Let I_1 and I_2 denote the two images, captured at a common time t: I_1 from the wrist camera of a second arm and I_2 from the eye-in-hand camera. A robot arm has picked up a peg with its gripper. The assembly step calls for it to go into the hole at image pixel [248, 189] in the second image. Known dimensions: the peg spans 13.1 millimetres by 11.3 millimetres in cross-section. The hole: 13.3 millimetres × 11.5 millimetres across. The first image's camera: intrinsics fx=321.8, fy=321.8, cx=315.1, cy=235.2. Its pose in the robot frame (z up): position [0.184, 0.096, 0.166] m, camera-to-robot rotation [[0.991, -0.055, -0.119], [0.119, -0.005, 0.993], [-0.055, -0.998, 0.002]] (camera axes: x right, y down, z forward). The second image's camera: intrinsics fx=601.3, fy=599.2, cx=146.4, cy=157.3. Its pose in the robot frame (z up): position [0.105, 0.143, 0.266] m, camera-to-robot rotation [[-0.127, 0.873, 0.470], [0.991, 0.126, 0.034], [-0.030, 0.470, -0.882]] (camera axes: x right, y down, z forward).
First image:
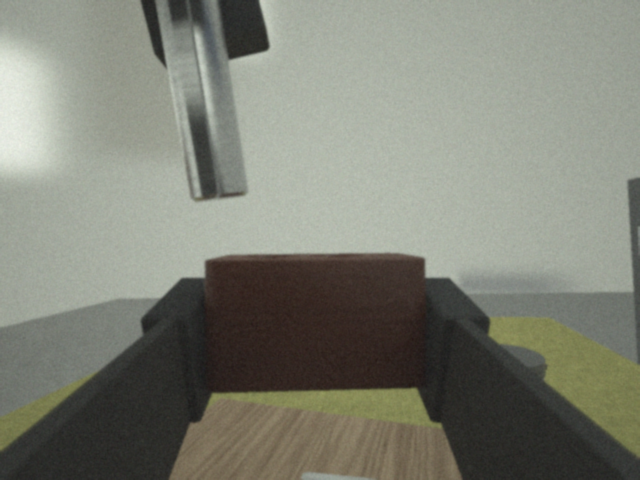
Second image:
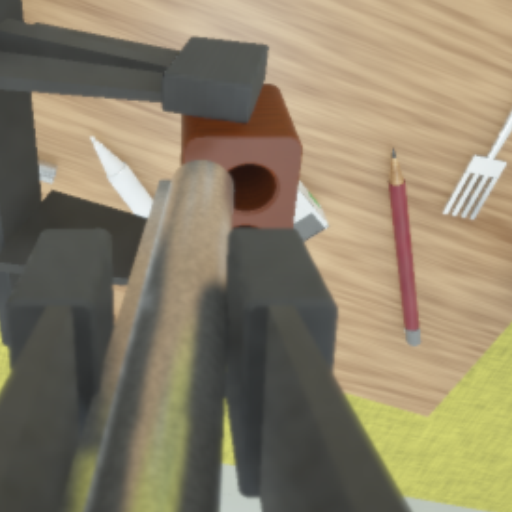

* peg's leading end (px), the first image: (221, 199)
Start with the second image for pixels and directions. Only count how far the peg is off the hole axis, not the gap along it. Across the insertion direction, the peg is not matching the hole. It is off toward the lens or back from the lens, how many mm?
Toward the lens, 10.3 mm.
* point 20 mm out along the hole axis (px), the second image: (261, 254)
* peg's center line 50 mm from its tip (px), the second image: (169, 403)
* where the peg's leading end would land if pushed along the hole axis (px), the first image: (221, 259)
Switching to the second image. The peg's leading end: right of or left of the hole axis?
left
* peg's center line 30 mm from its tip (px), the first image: (194, 40)
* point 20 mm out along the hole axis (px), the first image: (270, 169)
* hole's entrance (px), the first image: (270, 256)
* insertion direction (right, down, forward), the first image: [0.01, 1.00, -0.01]
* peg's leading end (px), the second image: (201, 187)
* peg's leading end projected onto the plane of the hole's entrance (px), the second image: (198, 152)
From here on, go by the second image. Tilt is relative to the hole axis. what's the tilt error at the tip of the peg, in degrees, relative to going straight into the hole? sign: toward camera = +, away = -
-8°
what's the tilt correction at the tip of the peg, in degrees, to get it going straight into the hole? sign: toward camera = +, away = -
+8°
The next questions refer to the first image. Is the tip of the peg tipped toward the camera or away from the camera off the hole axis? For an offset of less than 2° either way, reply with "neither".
away
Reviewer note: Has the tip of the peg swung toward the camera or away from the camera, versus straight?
The tip has swung 6° away from the camera.
